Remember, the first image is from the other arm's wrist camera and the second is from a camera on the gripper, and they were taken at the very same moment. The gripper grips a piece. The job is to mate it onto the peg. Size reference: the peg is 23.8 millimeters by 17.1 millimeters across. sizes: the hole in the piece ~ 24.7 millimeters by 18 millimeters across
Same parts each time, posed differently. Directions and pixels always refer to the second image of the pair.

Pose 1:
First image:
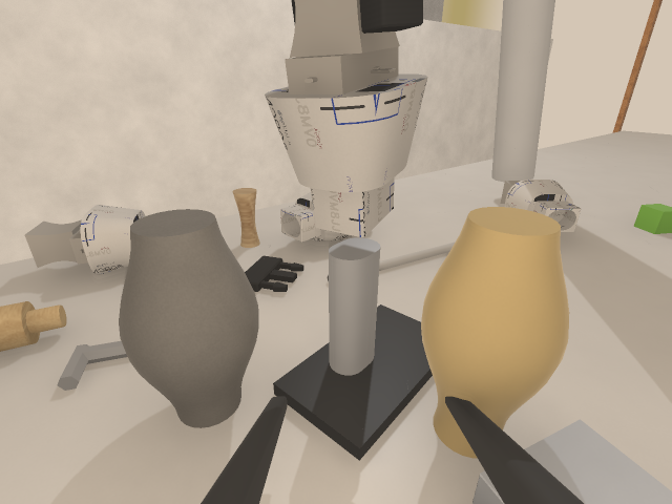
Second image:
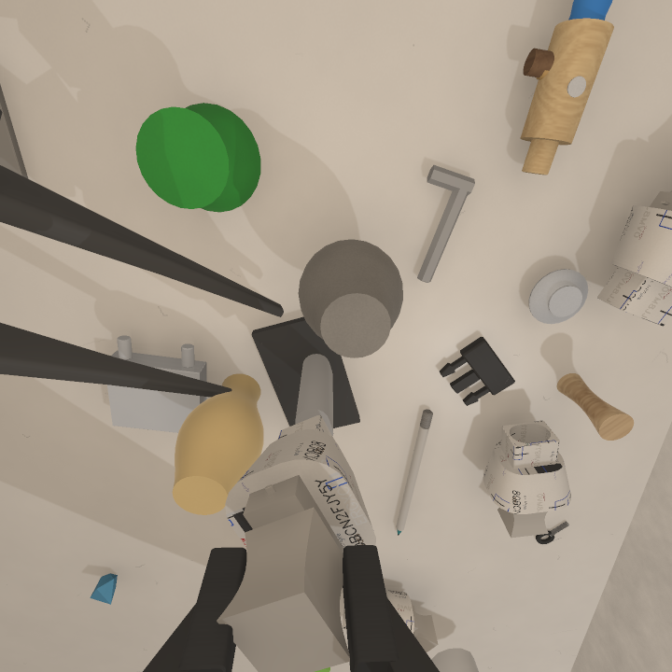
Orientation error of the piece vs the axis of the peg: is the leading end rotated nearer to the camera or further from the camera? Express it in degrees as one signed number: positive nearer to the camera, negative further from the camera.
-7
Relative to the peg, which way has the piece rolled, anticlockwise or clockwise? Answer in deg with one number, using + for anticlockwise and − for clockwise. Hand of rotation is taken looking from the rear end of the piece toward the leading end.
10
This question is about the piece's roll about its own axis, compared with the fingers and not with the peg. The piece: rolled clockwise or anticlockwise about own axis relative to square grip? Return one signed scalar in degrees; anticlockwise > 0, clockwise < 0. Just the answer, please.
29

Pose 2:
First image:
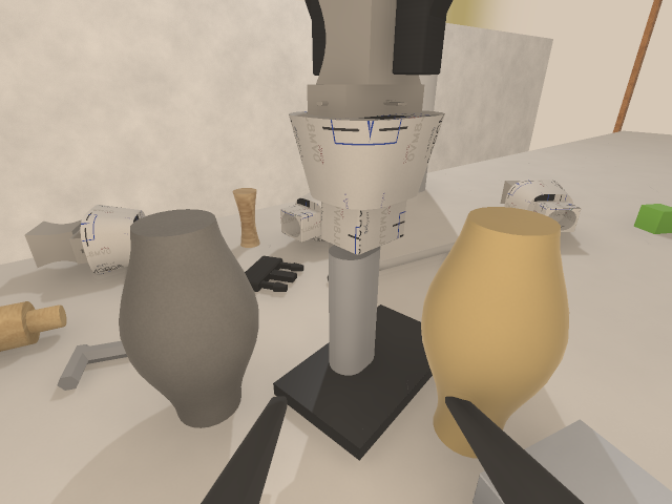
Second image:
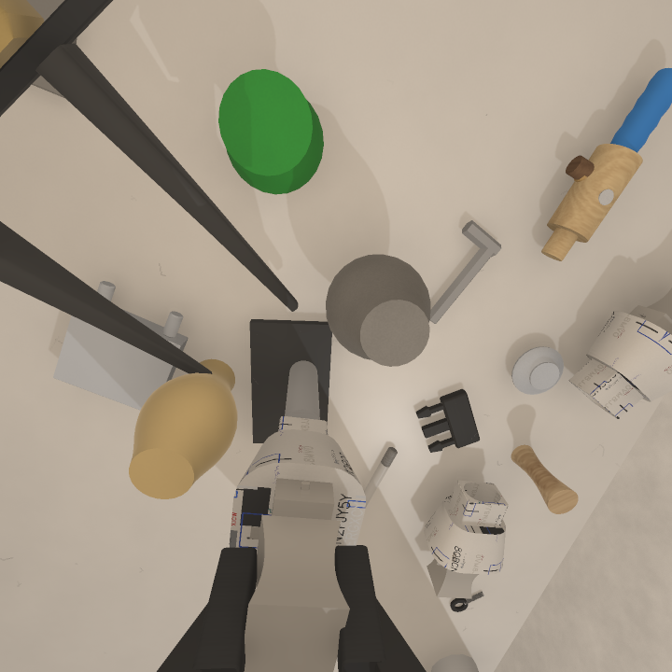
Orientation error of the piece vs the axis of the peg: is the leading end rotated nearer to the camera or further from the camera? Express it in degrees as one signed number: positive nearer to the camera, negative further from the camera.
0
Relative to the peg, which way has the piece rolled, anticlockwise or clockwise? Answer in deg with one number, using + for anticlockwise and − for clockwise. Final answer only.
-6
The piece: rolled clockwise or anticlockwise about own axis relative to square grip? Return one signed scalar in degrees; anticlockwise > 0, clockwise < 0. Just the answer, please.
-6

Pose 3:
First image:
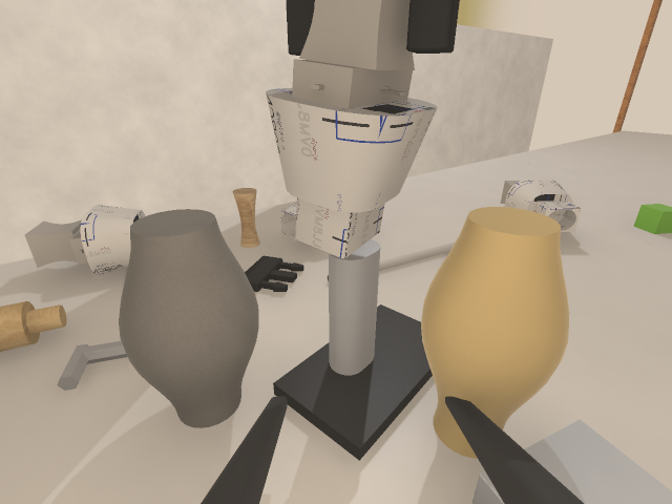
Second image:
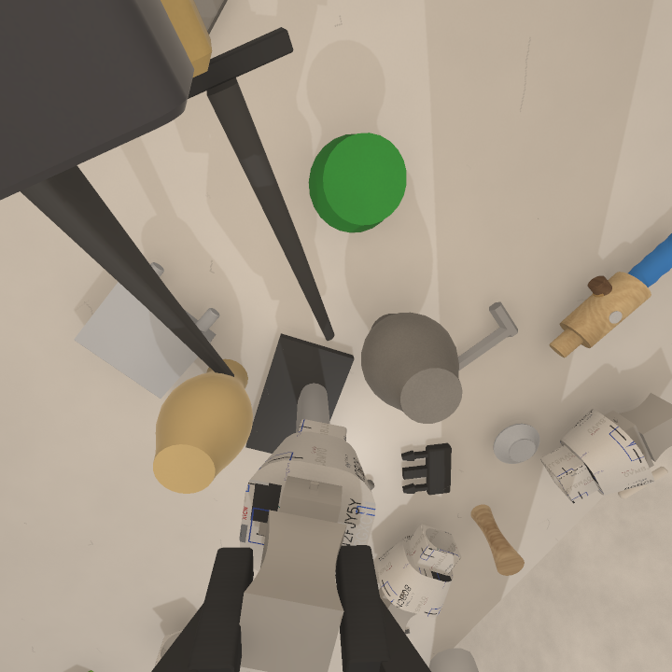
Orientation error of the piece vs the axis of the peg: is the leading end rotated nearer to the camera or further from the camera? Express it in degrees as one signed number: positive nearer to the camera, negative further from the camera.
-3
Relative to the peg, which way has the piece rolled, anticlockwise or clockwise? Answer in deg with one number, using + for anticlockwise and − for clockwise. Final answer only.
9
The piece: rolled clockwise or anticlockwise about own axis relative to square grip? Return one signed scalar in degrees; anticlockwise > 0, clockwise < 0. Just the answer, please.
-7

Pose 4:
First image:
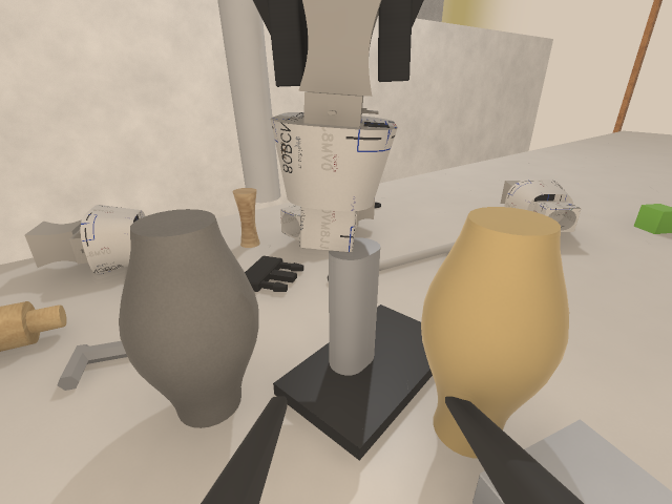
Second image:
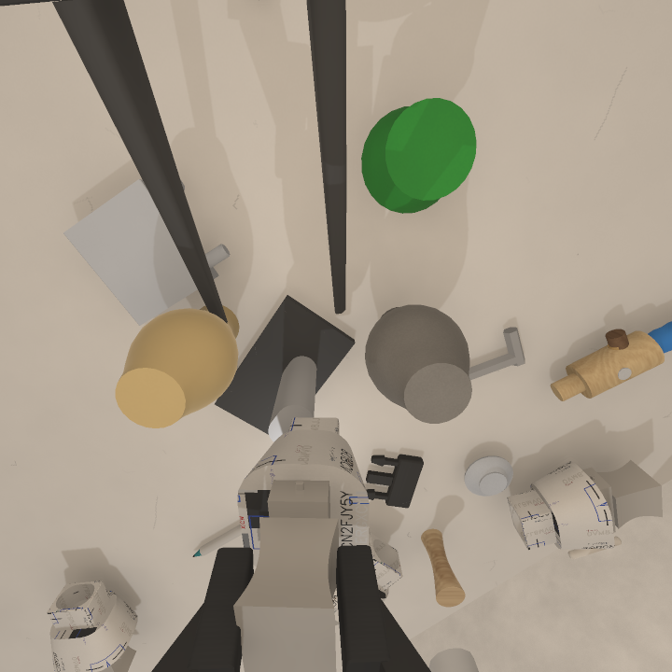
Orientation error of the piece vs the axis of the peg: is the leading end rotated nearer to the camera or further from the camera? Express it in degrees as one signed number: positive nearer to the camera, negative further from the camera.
1
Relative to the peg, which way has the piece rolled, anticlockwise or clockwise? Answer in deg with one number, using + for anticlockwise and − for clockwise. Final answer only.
36
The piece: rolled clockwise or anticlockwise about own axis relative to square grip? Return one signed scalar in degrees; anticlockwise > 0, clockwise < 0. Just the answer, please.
4
